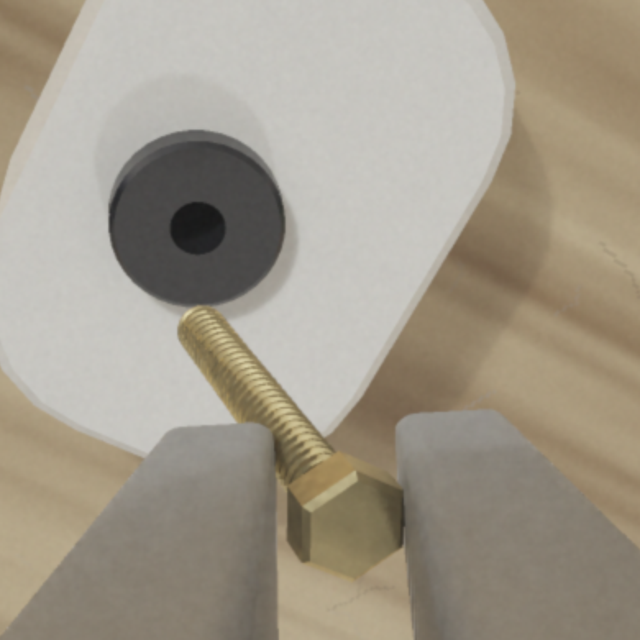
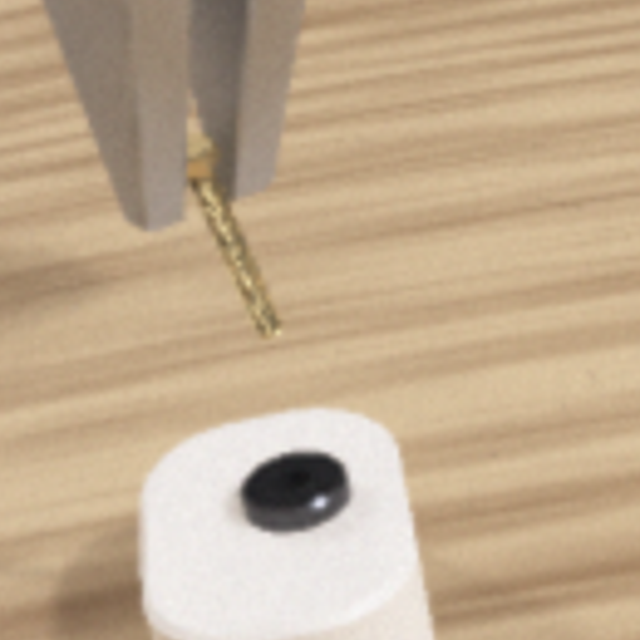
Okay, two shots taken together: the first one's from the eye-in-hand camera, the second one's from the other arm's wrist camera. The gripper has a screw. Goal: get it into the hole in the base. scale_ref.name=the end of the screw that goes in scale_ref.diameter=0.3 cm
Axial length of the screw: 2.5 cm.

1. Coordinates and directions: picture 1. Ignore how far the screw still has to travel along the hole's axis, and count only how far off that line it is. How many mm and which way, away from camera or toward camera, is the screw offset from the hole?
1.1 mm toward the camera.
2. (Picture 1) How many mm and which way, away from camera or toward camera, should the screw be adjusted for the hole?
1.1 mm away from the camera.
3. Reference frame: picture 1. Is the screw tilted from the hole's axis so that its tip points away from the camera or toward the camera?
away
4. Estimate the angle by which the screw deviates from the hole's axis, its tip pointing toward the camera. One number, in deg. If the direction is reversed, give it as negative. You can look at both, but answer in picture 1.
-2
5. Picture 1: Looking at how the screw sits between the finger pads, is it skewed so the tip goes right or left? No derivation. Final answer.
left
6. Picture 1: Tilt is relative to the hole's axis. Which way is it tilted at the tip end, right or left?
left
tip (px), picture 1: (200, 328)
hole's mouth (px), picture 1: (197, 228)
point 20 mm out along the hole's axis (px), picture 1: (211, 348)
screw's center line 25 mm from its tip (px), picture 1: (352, 525)
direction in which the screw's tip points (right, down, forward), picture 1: [-0.33, -0.37, 0.87]
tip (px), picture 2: (270, 330)
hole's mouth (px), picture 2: (292, 479)
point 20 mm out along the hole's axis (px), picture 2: (260, 326)
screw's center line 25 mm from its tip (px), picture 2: (189, 150)
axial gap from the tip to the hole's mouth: 19.6 mm
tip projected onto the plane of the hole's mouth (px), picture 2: (302, 481)
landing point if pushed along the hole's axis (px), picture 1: (189, 213)
